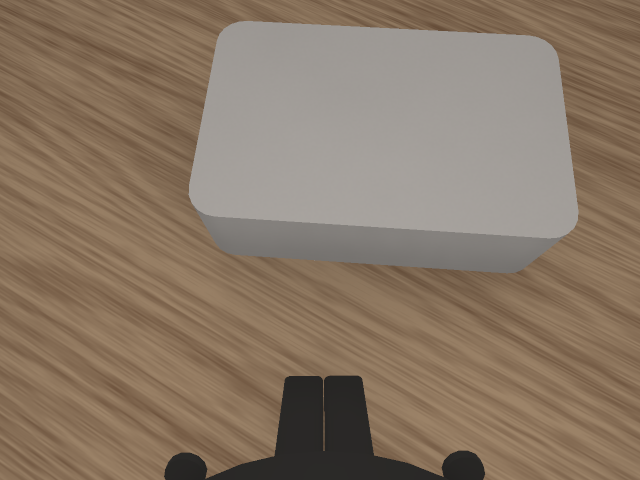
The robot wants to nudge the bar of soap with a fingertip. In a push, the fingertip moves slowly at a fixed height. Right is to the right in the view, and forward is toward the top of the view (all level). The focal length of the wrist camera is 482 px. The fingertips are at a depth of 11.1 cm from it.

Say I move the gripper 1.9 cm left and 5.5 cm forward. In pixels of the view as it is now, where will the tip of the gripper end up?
(252, 186)

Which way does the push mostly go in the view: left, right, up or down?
up

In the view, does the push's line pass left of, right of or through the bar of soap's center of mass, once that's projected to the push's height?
Left of it

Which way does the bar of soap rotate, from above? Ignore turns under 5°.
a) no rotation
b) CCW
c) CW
c

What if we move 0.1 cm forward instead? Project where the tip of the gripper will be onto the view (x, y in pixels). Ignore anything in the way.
(323, 395)

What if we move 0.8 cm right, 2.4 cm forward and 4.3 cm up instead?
(370, 233)
